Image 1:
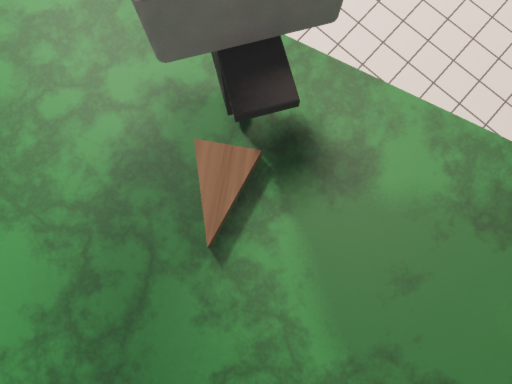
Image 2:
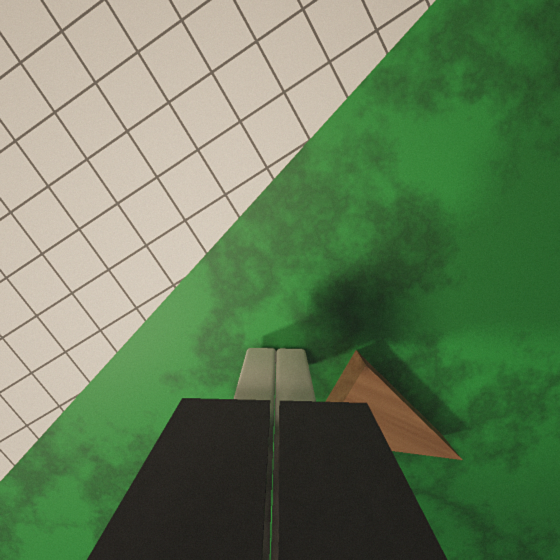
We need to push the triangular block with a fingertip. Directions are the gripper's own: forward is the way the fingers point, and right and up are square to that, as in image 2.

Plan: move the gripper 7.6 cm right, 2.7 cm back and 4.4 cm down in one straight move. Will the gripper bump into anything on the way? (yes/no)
yes

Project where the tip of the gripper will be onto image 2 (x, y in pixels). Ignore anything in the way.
(505, 535)

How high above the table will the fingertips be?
3.3 cm
